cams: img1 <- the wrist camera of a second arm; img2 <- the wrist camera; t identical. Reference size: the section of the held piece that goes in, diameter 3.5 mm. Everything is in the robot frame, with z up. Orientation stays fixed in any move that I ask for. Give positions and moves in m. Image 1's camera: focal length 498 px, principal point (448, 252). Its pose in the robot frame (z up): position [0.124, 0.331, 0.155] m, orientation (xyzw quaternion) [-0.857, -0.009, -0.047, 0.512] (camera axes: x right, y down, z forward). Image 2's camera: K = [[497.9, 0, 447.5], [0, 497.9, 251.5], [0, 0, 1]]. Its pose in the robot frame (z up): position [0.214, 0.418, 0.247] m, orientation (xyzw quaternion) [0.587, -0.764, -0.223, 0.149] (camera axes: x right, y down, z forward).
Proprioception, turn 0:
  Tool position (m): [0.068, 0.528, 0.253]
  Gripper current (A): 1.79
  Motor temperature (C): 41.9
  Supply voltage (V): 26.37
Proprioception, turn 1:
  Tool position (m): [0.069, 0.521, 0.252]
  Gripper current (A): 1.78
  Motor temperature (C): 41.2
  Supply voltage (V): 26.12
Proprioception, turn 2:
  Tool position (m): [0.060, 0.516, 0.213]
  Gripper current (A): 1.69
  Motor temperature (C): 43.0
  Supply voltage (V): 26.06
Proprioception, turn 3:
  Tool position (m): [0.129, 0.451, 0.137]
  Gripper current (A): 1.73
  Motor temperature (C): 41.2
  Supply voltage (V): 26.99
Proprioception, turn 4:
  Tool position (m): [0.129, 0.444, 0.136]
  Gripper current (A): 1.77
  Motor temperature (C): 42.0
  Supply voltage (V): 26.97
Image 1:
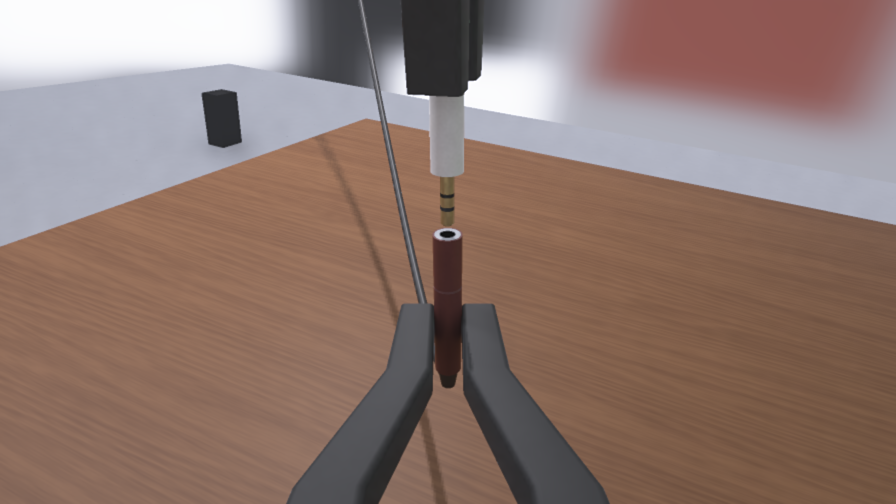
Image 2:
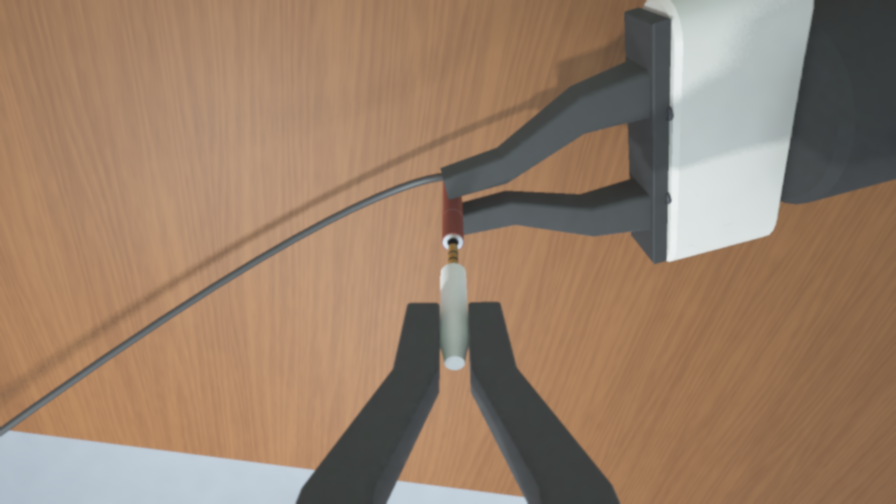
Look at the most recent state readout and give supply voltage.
26.97 V

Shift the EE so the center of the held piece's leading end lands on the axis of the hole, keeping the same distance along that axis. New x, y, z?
[0.129, 0.444, 0.136]

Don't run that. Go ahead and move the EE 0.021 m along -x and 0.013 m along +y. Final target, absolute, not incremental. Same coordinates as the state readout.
[0.108, 0.457, 0.136]

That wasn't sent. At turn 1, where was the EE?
[0.069, 0.521, 0.252]
